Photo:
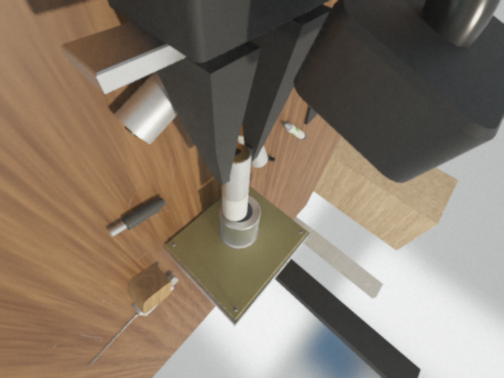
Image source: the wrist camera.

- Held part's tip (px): (234, 210)
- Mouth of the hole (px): (240, 210)
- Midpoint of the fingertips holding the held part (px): (237, 169)
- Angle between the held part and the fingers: 7°
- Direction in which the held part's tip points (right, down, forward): [-0.07, 0.65, 0.75]
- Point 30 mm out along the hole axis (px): (241, 192)
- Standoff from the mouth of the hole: 2 mm
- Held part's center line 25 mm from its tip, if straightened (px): (235, 195)
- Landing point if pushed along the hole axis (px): (234, 212)
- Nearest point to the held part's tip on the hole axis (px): (240, 209)
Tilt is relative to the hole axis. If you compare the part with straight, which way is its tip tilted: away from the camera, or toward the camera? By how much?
Toward the camera, 5 degrees
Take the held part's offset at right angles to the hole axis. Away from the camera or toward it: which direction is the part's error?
Toward the camera.
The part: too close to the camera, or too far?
Too close
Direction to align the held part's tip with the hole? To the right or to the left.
Right
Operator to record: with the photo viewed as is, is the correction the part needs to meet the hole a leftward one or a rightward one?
Rightward
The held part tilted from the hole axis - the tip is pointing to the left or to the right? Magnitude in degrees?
Right, 1°
